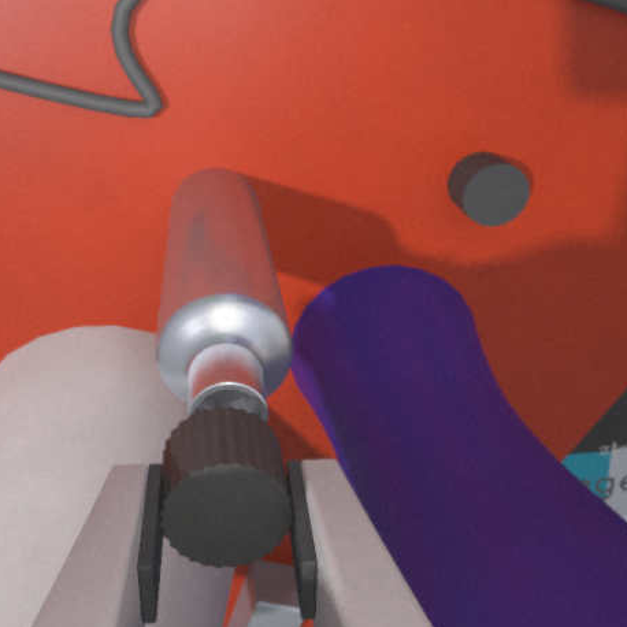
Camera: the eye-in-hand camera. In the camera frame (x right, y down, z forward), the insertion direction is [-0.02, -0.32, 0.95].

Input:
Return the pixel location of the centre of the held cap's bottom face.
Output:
(221, 456)
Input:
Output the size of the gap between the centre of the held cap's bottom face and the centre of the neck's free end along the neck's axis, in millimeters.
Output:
4.6 mm
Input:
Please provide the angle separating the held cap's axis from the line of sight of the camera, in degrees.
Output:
41.7°
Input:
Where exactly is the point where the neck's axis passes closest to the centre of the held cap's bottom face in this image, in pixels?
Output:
(229, 434)
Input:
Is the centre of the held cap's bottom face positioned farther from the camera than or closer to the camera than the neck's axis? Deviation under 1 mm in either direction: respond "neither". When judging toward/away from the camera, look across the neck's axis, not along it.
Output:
Farther
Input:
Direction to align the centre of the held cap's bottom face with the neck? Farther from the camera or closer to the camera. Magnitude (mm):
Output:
Closer, 4.7 mm
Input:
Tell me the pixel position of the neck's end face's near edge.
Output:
(226, 383)
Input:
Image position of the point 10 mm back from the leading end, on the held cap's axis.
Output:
(225, 499)
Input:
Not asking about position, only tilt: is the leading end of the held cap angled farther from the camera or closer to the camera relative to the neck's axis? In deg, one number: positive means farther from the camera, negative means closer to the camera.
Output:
0.7
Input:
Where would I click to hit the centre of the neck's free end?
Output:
(228, 417)
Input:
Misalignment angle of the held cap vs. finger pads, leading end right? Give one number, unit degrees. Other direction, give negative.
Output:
-2.5
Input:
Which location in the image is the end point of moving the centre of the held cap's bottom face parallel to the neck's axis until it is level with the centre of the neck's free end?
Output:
(221, 438)
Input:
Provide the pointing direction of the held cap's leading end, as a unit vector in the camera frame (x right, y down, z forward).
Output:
[-0.05, -0.31, 0.95]
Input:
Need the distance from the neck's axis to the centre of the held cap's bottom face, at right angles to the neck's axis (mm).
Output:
5.0 mm
